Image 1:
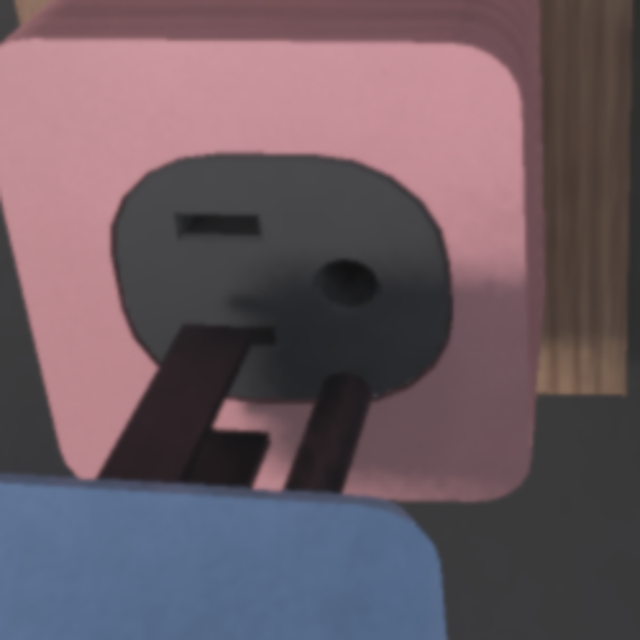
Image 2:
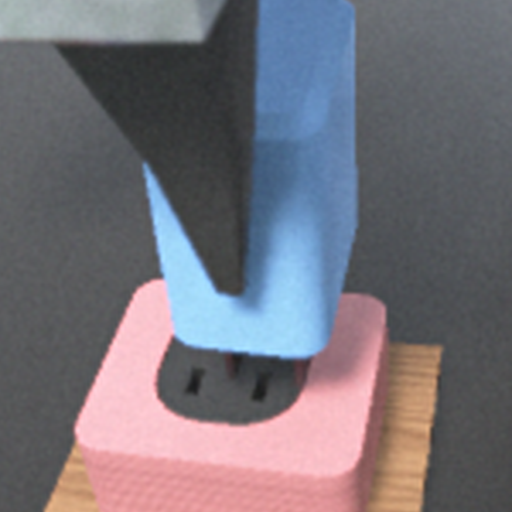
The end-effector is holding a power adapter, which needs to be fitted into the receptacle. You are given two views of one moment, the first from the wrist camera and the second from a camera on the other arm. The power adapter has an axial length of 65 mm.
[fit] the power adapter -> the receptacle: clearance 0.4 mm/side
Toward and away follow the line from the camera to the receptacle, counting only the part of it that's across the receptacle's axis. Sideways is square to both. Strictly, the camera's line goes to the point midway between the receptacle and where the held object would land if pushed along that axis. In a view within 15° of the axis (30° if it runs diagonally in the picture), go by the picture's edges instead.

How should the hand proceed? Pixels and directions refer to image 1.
Tilt the power adapter's back end 3 deg toward the camera, pivoting on its tip. Shift the power adapter 3 mm left and 7 mm toward the camera. Then push it straight in.
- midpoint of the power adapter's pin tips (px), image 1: [284, 384]
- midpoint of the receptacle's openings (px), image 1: [283, 285]
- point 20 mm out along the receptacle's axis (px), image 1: [198, 484]
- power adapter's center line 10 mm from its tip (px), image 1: [242, 487]
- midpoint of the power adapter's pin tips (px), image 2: [274, 352]
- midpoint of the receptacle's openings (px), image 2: [234, 363]
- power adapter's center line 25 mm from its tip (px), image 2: [266, 251]
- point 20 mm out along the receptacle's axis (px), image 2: [223, 283]
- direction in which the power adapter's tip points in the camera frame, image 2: [0.07, 0.70, 0.71]
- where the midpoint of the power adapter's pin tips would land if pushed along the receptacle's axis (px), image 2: [276, 365]
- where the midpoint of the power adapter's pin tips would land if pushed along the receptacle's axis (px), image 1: [296, 353]
